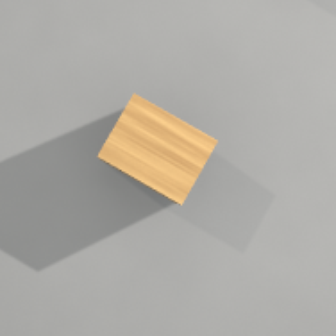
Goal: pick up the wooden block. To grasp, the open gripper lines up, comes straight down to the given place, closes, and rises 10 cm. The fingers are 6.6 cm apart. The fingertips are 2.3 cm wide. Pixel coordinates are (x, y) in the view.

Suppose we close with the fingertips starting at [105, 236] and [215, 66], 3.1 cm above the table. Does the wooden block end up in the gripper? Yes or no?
No
